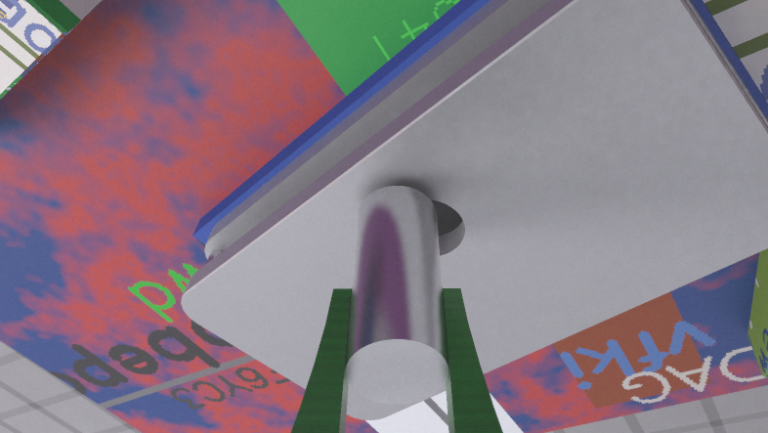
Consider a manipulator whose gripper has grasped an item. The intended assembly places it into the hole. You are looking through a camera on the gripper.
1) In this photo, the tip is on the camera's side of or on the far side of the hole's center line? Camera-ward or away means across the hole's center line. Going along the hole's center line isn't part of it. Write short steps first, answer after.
Tip at [397, 218], hole at [425, 229]
Gap along the axis ≈ 2.5 mm
Pushed straight in, it lands at [398, 210]
Its miss has a component of 15.4 px towards the camera
Scale that way ≈ 3.41 px/mm
Offset = 15.4 / 3.41 = 4.5 mm
=> camera's side
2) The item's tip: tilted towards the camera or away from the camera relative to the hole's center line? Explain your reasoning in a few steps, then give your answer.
Tip at [397, 218]
30 mm back along its center line: [397, 322]
If it were straight, that would be at [380, 329]
The difference has a component of 7.2 px towards the camera
At about 3.52 px/mm, that's 7.2 / 3.52 = 2.0 mm
Its tail end leans asin(2.0 / 30) = 4° that way, so its tip points away from the camera
=> away
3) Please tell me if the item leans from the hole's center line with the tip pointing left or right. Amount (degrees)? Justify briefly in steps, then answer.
Tip at [397, 218]
30 mm back along its center line: [397, 322]
If it were straight, that would be at [380, 329]
The difference has a component of 15.9 px right
At about 5.62 px/mm, that's 15.9 / 5.62 = 2.8 mm
Its tail end leans asin(2.8 / 30) = 5° that way, so its tip points left
=> 5° left
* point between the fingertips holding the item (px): [397, 300]
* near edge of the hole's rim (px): [430, 199]
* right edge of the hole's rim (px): [464, 234]
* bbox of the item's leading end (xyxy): [357, 185, 436, 247]
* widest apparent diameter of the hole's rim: 78 px
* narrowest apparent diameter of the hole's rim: 57 px
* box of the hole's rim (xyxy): [387, 199, 465, 257]
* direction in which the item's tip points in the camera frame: [-0.02, -0.64, 0.77]
